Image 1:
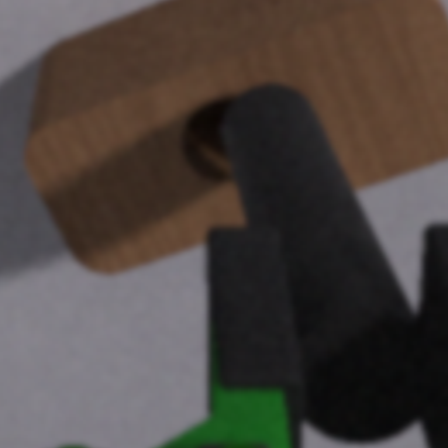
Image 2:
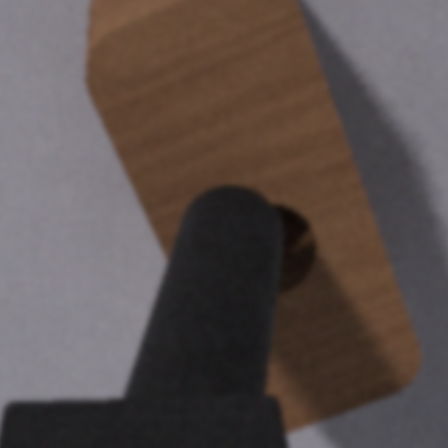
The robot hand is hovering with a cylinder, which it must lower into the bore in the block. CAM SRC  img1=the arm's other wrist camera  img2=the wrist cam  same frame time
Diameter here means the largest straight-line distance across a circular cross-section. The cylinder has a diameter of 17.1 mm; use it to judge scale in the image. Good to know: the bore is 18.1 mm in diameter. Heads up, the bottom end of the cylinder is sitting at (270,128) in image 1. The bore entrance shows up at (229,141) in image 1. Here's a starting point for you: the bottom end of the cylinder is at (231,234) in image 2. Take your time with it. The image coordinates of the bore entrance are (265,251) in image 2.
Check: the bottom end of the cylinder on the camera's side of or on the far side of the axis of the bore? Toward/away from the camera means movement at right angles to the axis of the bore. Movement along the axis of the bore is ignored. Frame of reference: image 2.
camera's side
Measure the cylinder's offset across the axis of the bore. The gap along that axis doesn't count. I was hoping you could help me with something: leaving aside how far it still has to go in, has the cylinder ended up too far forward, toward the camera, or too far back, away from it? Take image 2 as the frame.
forward
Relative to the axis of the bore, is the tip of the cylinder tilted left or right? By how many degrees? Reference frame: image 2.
right, 9.5°
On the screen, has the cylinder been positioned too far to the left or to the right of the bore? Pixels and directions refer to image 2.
It has been positioned too far to the left.
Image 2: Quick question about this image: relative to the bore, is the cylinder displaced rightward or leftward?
It's displaced leftward.
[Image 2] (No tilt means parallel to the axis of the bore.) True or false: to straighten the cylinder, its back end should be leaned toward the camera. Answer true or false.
false
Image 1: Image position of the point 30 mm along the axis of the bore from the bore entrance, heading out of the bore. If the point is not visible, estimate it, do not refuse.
(238,227)
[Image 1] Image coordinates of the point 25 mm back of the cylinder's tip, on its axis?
(287,175)
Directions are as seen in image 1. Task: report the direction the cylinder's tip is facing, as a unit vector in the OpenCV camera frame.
[0.03, -0.26, 0.96]
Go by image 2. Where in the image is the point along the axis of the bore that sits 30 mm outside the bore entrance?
(289,337)
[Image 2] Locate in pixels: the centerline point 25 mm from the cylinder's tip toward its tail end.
(216,300)
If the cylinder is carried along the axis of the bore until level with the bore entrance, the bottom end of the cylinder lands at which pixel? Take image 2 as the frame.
(227,215)
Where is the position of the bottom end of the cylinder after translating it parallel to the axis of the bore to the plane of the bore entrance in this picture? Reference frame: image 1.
(267,109)
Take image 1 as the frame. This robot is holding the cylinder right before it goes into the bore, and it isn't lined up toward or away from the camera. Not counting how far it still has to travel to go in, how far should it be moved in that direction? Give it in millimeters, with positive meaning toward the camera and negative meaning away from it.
-5.7 mm
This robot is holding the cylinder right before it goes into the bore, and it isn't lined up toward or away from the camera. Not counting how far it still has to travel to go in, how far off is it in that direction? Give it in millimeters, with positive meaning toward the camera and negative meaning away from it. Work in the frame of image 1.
+5.7 mm
